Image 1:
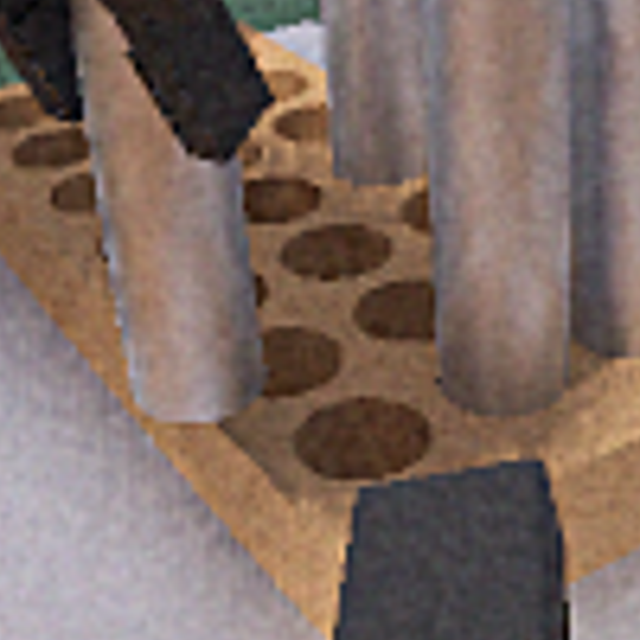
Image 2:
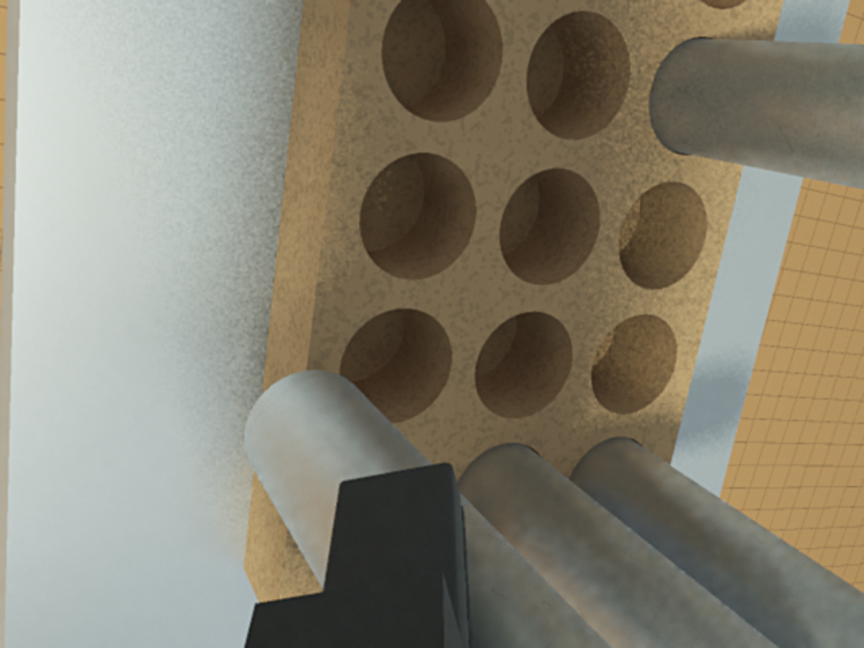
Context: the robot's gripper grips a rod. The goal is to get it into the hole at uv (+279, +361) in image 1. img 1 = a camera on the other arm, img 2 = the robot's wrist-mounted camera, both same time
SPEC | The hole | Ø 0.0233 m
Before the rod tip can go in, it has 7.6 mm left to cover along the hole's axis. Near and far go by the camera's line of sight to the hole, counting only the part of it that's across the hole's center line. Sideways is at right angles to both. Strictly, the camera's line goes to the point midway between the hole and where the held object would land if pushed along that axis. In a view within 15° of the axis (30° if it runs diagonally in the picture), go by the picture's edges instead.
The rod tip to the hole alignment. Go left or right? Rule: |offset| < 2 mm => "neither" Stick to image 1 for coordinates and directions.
Right

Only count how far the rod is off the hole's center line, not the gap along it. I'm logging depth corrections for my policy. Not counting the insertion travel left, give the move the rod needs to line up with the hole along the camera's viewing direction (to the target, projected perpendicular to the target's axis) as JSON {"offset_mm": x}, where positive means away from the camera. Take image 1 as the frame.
{"offset_mm": 16}
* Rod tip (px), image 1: [199, 384]
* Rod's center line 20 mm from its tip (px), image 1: [182, 280]
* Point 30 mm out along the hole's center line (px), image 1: [262, 212]
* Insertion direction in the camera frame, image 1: [0.02, 0.87, 0.49]
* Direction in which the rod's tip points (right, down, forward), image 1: [0.02, 0.87, 0.49]
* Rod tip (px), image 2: [307, 430]
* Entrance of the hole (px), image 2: [397, 367]
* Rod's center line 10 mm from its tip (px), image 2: [326, 454]
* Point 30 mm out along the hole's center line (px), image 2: [472, 431]
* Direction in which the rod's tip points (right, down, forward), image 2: [-0.43, -0.30, 0.85]
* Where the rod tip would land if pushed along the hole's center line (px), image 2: [294, 413]
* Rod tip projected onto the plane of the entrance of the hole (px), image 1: [205, 421]
